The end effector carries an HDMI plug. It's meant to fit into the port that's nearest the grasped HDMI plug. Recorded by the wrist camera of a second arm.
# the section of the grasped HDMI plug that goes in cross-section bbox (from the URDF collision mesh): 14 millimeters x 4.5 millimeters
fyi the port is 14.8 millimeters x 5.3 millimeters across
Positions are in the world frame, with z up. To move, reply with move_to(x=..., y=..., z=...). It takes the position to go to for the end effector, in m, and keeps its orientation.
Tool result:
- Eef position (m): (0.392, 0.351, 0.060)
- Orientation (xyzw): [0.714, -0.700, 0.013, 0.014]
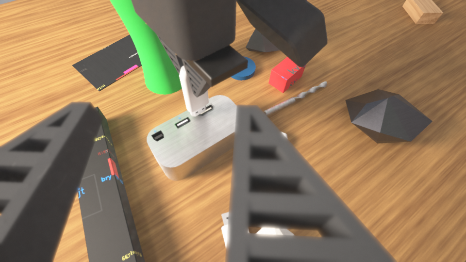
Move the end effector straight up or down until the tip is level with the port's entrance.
move_to(x=0.392, y=0.351, z=0.057)
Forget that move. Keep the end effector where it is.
move_to(x=0.392, y=0.351, z=0.060)
